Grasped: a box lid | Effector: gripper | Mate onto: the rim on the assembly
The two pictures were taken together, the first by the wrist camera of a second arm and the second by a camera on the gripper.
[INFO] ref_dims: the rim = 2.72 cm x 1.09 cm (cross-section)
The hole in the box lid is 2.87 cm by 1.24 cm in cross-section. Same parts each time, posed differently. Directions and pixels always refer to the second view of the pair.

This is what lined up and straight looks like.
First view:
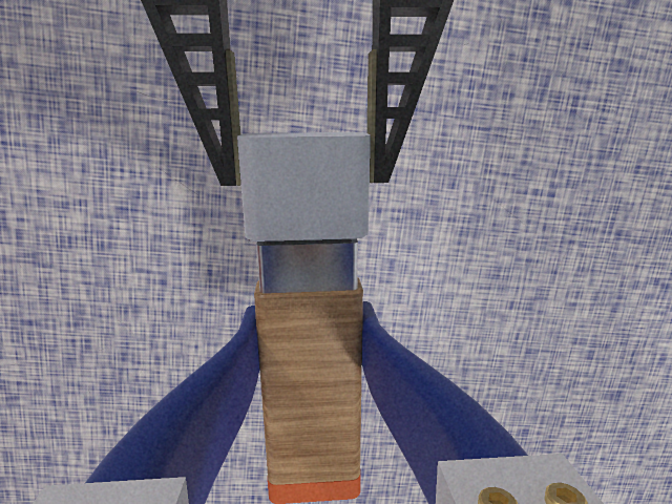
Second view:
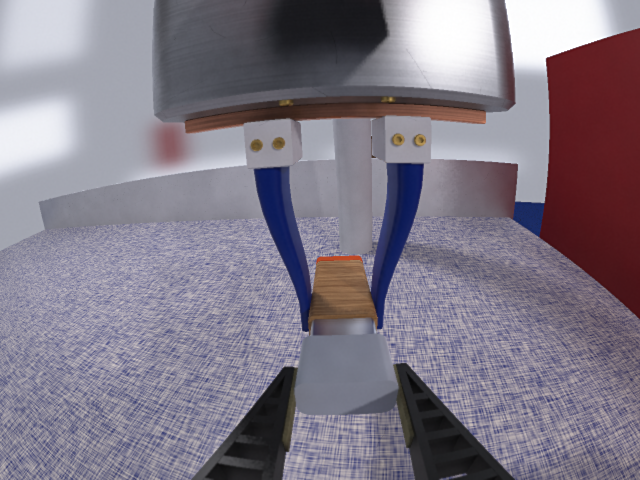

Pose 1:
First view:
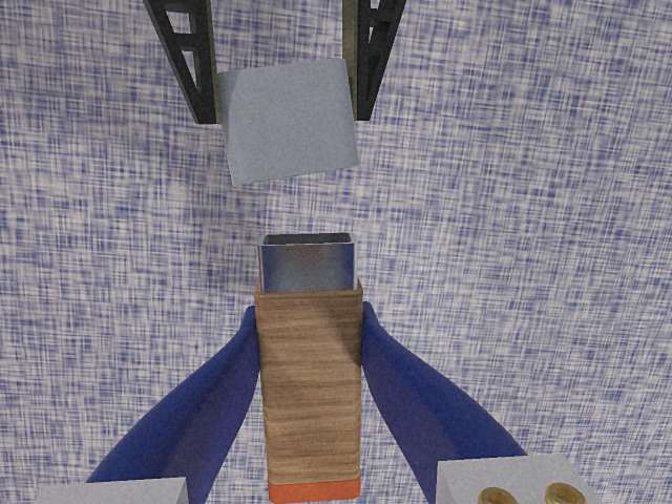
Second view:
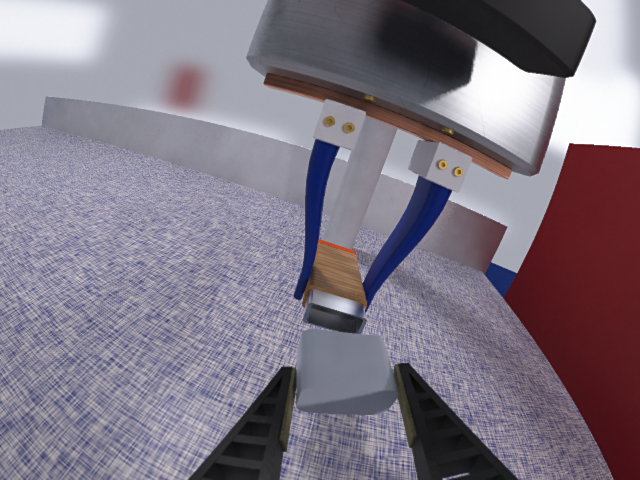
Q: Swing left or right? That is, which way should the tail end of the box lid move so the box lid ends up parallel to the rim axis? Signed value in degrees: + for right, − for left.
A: -4
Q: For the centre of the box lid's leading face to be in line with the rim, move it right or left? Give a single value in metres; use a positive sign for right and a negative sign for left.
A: -0.002
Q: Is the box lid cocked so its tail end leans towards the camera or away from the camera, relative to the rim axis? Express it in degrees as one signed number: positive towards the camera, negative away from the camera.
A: -10
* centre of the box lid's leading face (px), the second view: [340, 346]
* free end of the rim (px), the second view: [334, 320]
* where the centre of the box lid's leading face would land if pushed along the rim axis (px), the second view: [339, 322]
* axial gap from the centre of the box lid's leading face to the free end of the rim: 0.017 m

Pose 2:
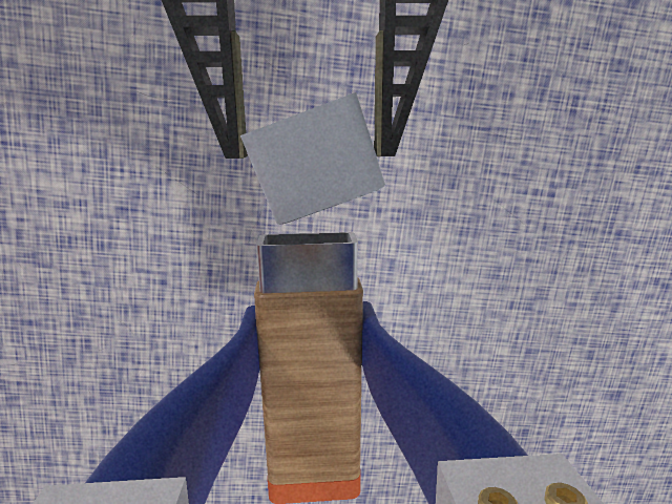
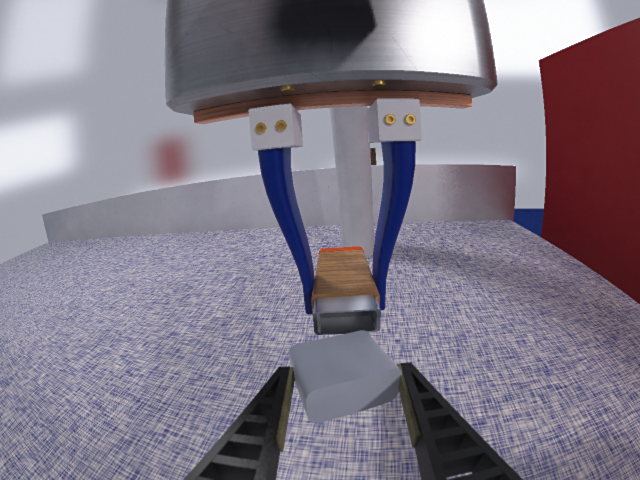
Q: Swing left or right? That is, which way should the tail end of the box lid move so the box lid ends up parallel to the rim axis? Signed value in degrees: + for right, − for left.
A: -19
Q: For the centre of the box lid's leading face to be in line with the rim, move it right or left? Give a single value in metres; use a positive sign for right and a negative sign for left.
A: +0.007
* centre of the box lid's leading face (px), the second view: [330, 353]
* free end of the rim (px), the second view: [347, 322]
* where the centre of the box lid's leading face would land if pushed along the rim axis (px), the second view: [331, 341]
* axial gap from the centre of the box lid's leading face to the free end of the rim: 0.008 m

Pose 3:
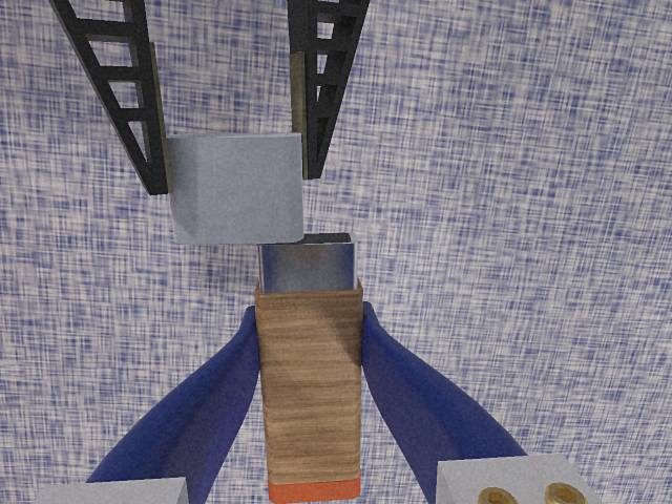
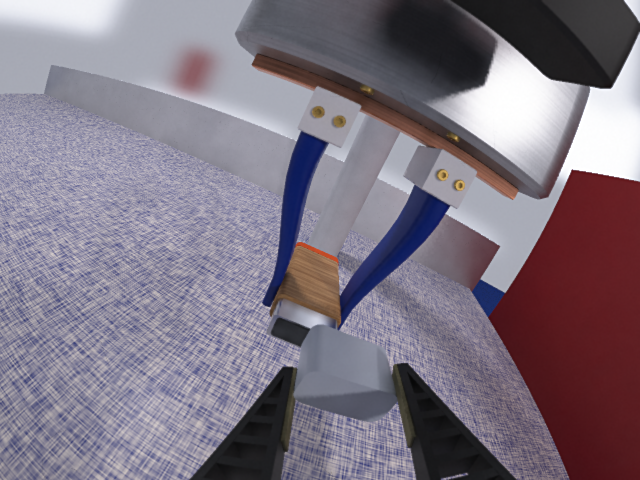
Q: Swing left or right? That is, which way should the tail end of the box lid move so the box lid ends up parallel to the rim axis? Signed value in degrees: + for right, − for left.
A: 0
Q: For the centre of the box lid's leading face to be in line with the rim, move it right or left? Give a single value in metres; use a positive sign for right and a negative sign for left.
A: -0.017
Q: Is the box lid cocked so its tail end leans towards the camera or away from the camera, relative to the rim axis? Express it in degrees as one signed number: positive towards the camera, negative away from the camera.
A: 0
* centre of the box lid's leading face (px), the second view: [344, 351]
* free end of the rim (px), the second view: [301, 337]
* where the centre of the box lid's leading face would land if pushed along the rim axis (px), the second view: [344, 347]
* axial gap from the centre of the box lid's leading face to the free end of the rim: 0.002 m
